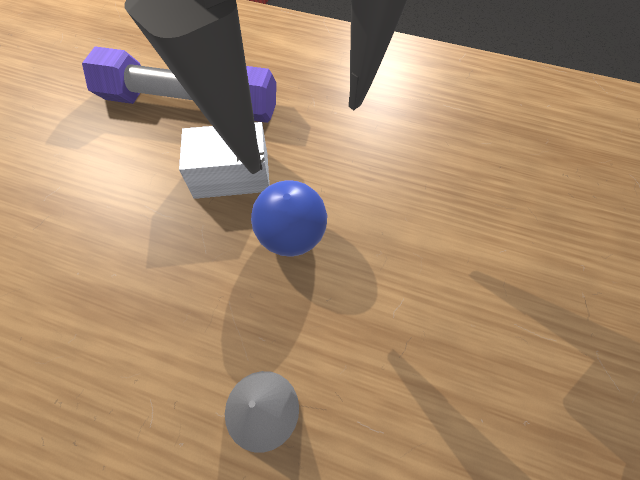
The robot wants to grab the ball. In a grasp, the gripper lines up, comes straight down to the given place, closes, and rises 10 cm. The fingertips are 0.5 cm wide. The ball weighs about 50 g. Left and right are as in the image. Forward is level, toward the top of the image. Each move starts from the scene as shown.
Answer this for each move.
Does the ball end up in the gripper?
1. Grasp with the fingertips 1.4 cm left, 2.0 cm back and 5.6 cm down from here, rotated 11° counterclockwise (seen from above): Yes
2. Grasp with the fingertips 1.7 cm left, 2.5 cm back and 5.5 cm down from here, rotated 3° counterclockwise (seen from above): Yes
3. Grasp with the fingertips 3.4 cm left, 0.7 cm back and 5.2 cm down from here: No
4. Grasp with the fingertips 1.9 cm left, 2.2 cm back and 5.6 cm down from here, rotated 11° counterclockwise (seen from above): Yes
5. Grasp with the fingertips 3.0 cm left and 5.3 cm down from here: No
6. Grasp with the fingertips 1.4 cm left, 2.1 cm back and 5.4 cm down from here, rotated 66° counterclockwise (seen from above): Yes
